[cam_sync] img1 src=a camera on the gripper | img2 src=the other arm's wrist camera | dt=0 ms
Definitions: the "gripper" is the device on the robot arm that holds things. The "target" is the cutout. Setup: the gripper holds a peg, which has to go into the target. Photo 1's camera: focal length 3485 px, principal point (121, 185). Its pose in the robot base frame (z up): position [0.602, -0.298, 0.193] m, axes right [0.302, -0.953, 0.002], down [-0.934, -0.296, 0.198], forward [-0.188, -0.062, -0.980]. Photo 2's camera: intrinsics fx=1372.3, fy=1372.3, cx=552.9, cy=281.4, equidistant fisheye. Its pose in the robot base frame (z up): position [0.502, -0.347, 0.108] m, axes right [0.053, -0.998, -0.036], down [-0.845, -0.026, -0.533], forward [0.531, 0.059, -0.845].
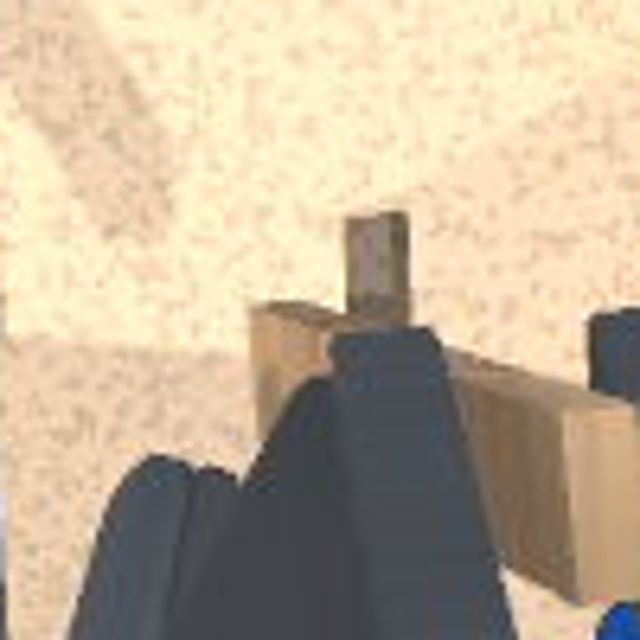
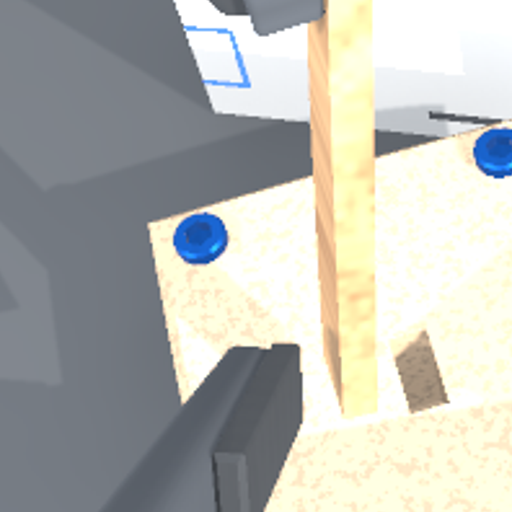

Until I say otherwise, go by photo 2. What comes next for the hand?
Swing the peg's rear end 10.0 deg to the left and 8.8 deg nearer to the camera, pivoting on its tip. Move the peg 6 mm to the right and 3 mm further from the camera. Then push it straight in.
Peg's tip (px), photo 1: (277, 369)
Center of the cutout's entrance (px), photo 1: (378, 283)
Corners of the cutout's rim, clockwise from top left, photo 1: (342, 214), (407, 211), (414, 351), (348, 355)
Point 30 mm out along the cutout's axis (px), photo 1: (422, 418)
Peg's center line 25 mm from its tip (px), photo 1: (383, 413)
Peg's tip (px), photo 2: (350, 383)
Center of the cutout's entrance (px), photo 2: (418, 370)
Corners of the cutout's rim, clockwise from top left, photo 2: (388, 340), (426, 328), (449, 402), (410, 414)
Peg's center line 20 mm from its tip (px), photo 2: (343, 221)
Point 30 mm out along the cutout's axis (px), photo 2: (372, 183)
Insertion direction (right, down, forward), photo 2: [0.04, 0.53, 0.85]
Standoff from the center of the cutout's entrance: 7 mm
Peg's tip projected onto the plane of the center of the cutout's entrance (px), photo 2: (362, 417)
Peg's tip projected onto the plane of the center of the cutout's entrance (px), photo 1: (272, 340)
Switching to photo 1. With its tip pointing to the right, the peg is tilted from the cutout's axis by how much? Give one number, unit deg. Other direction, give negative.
-9.5
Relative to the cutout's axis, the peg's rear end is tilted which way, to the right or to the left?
Right
